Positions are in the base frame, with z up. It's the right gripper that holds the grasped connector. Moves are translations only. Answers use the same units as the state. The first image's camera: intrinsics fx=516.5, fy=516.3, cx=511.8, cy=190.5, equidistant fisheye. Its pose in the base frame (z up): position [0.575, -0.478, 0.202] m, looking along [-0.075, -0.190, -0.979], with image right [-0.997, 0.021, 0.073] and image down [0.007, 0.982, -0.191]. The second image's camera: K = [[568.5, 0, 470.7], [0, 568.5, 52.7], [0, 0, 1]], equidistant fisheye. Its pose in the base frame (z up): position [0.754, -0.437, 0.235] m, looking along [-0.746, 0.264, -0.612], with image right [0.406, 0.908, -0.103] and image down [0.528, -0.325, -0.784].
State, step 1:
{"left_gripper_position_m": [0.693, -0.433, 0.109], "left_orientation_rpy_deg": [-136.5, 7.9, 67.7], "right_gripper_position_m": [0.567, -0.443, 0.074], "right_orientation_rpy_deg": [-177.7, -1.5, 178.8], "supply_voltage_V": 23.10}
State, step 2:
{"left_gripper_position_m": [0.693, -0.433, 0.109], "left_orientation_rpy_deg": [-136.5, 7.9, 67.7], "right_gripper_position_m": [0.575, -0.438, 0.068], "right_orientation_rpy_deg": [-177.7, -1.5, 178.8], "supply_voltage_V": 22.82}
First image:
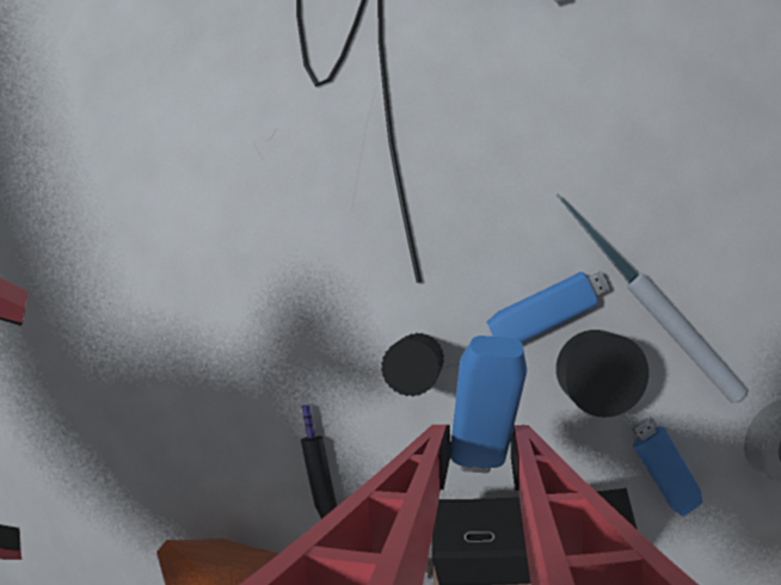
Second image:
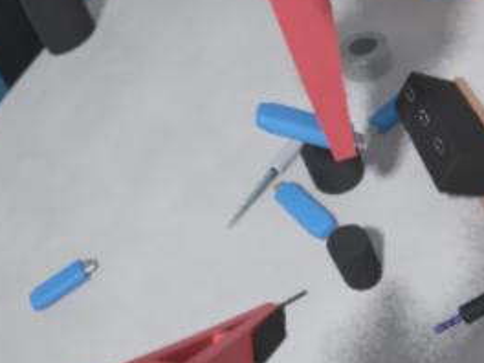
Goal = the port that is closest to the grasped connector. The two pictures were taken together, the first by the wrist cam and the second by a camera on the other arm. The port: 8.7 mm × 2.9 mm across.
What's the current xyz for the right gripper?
[0.575, -0.438, 0.068]
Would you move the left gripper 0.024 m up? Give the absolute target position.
[0.693, -0.433, 0.133]
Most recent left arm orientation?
[-136.5, 7.9, 67.7]
